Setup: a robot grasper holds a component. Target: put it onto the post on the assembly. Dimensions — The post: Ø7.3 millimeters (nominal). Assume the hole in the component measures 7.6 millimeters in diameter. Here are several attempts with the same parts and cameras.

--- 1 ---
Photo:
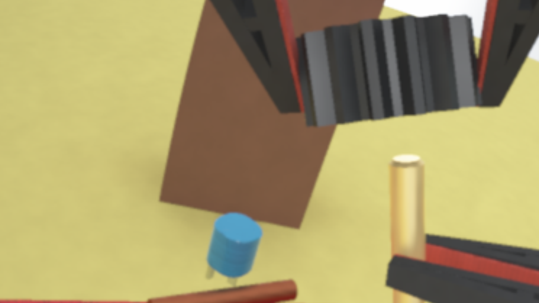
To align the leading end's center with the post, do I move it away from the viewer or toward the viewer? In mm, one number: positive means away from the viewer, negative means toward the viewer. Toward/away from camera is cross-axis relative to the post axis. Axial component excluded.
1
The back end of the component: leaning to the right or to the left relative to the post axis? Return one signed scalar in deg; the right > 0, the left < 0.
-6
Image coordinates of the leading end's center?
(393, 114)
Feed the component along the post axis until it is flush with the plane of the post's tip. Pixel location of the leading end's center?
(394, 159)

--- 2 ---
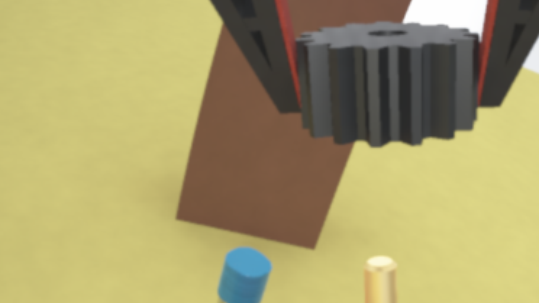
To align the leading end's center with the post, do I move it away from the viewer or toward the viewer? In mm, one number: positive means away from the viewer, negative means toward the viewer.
2
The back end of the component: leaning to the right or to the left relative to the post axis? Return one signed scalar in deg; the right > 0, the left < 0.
0
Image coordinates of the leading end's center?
(389, 119)
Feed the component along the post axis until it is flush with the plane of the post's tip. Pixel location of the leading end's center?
(393, 264)

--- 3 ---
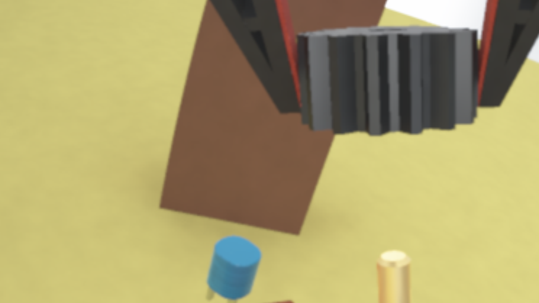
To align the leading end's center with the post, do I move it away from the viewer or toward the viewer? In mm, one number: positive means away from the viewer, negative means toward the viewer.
0
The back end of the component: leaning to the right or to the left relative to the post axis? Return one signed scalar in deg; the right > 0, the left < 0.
0
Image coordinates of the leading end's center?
(389, 117)
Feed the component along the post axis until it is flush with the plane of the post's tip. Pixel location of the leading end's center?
(393, 255)

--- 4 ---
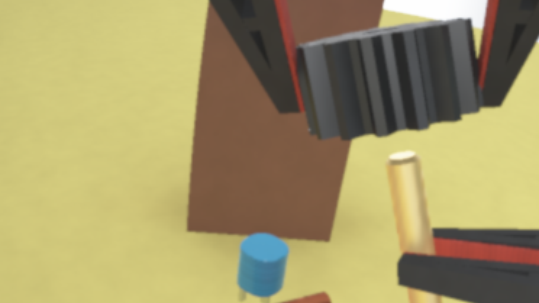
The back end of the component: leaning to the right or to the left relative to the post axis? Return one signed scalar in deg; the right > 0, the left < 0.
0
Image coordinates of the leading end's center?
(396, 117)
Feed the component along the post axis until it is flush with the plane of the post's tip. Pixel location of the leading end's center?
(402, 155)

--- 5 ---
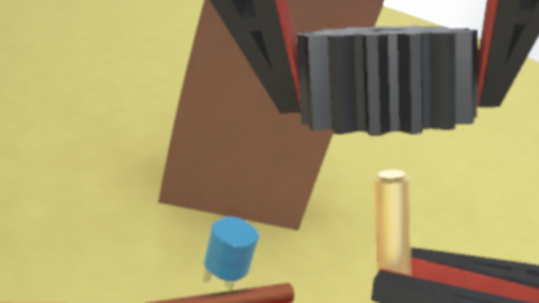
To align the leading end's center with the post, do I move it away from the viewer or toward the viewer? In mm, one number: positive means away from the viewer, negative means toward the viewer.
0
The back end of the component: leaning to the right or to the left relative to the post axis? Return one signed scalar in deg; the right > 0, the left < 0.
0
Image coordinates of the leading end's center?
(389, 117)
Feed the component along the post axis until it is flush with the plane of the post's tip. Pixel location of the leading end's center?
(391, 173)

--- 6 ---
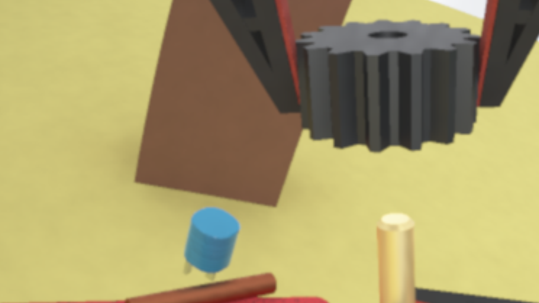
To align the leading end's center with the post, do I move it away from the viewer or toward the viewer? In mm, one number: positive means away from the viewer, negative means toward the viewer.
-12
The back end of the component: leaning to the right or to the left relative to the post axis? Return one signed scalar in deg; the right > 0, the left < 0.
0
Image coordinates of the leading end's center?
(389, 120)
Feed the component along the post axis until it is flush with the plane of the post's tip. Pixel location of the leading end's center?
(390, 196)

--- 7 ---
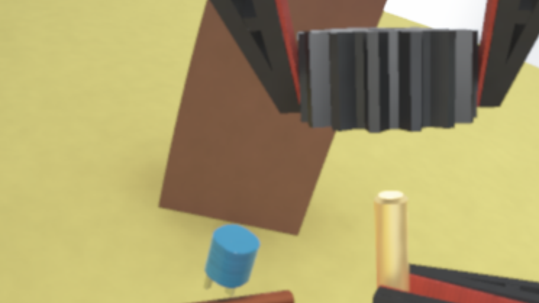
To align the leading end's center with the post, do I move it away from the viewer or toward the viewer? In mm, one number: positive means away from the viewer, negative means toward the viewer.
4
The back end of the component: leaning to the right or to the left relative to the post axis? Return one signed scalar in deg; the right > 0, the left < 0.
1
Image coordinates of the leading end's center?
(389, 117)
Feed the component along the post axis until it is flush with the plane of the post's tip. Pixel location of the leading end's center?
(390, 200)
